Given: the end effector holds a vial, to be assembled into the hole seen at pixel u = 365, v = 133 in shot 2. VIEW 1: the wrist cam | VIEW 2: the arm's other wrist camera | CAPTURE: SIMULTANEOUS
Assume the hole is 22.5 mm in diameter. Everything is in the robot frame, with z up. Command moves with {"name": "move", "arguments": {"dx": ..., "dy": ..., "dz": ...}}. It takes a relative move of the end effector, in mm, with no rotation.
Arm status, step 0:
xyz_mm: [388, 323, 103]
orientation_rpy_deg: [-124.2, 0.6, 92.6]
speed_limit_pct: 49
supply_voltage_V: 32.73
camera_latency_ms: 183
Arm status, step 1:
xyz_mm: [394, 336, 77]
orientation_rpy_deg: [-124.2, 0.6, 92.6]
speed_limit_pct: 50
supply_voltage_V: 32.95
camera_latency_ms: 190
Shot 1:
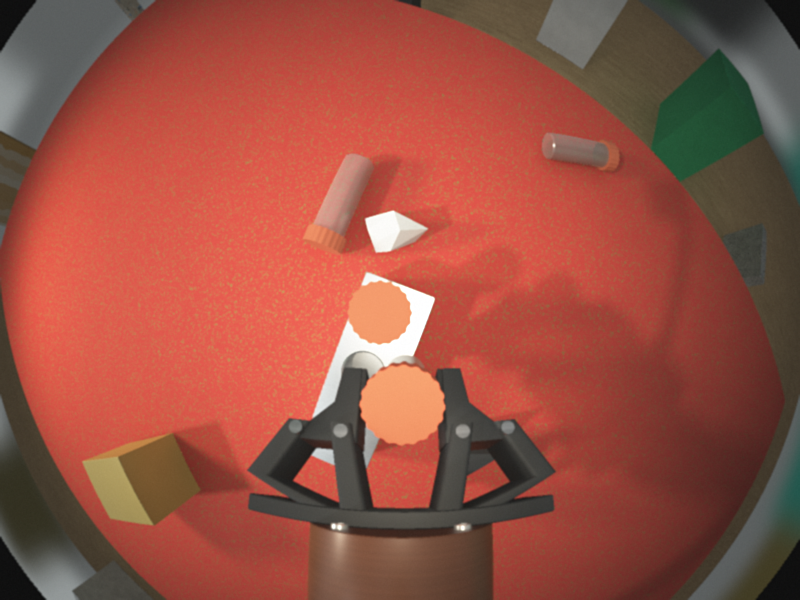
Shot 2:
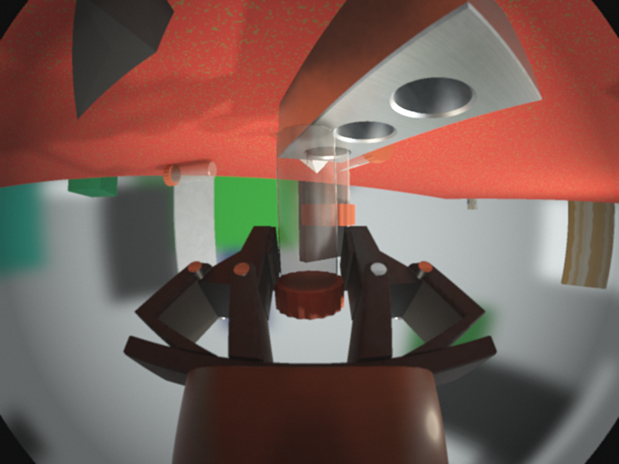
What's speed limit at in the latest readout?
50%
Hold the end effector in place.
{"name": "move", "arguments": {"dx": 0, "dy": 0, "dz": 0}}
